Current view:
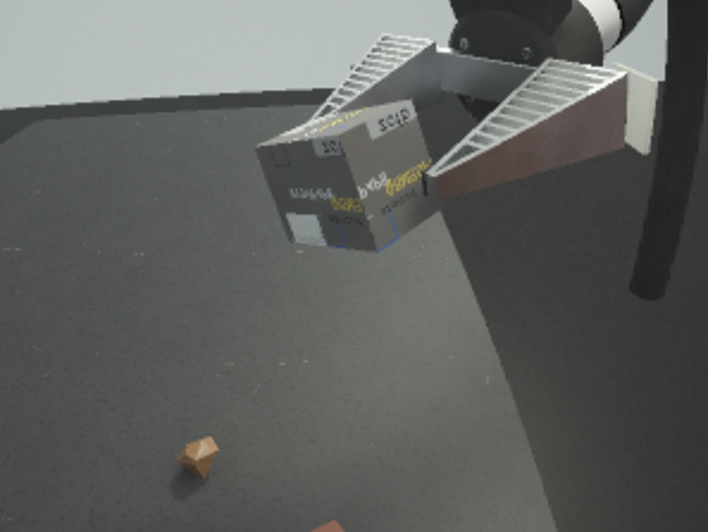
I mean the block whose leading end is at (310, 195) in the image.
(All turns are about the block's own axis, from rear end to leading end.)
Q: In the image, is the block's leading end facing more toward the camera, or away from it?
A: toward

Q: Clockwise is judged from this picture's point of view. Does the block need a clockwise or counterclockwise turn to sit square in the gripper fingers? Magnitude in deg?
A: clockwise, 18°

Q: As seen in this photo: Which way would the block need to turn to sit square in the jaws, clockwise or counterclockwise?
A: clockwise

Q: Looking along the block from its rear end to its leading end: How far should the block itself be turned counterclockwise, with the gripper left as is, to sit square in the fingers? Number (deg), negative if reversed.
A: 18
